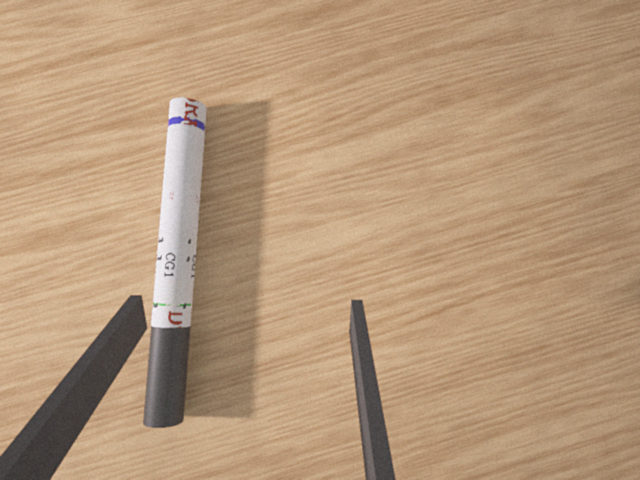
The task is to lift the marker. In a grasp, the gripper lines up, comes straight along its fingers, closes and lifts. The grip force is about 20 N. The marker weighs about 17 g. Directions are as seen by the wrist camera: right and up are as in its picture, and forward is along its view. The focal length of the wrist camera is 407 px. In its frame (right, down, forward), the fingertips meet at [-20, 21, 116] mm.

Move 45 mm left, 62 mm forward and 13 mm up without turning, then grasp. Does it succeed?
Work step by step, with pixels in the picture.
Open fingertips: [104, 256] and [237, 259]
Their height above the table: 10 mm
Way in: clear.
The fingers overlap it by 10 mm from their tips.
Width at the pads: 15 mm
Once gripped, the pads press on it about 5° from head-on.
Weight: about 17 g
Center of mass: [176, 257]
The pads can hold that.
Answer: Yes.
